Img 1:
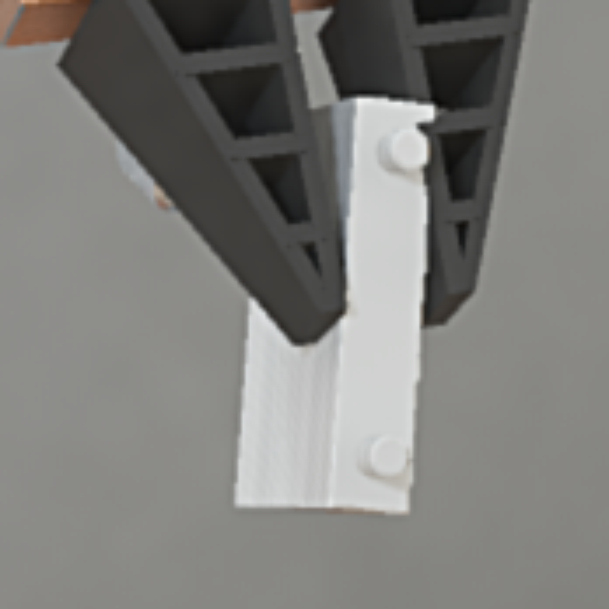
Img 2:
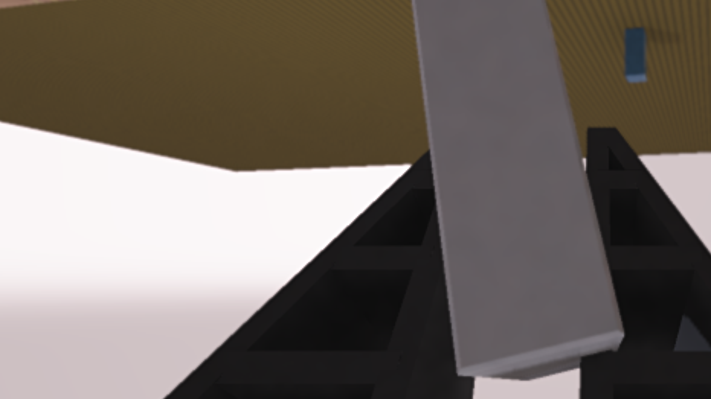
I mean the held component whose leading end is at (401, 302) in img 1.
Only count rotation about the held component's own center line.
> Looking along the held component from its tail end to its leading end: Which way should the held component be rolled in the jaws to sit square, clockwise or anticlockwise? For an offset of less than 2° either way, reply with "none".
clockwise
